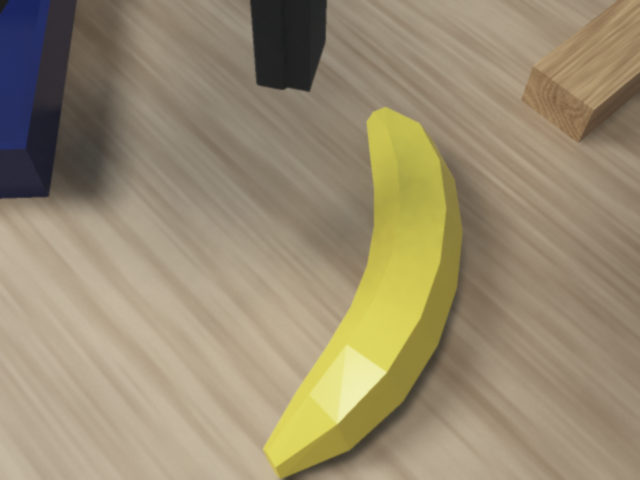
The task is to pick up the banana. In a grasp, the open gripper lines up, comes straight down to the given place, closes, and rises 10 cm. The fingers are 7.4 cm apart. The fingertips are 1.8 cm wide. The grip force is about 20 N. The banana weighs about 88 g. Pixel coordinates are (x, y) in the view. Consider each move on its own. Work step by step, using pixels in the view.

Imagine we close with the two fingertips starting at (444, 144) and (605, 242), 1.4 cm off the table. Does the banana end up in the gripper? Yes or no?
Way in: a finger hits the banana at (426, 138).
Answer: No

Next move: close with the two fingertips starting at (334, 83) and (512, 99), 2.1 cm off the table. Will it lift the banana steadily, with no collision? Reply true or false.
Way in: clear.
Between the pads: nothing. They close 0.6 cm short of it.
Answer: false
